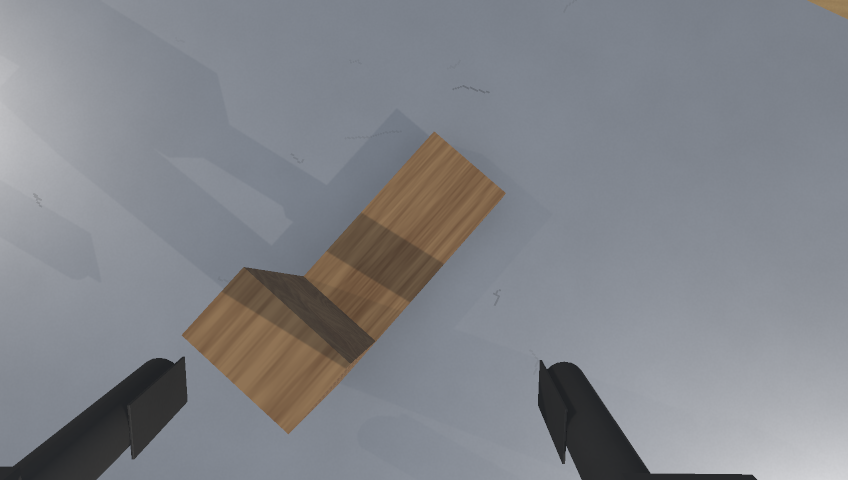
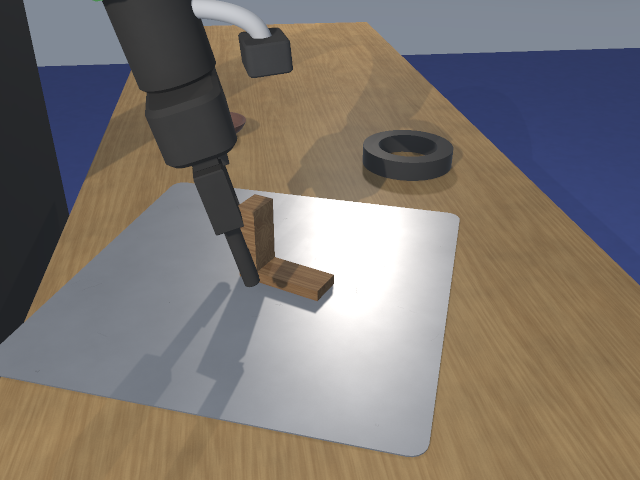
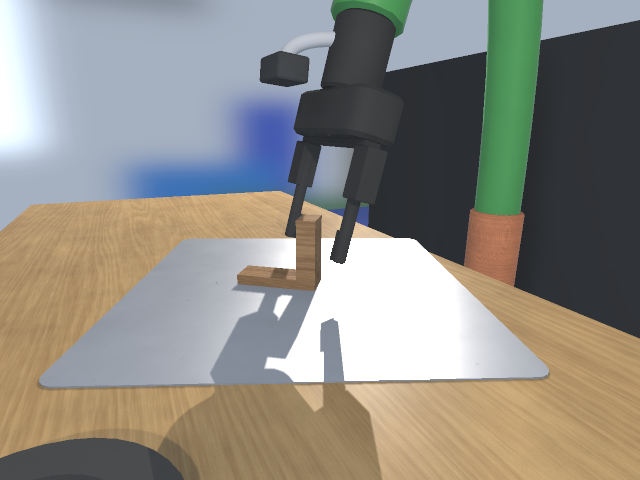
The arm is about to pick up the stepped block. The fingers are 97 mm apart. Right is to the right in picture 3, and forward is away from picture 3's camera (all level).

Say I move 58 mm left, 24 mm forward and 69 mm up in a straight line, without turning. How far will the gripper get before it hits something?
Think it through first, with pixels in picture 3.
Path of the gripper's tip: [311, 247] to [258, 180]
Height above the table: 34 mm to 103 mm
After 27 mm, a finger hits the stepped block at [315, 238].
Answer: About 27 mm
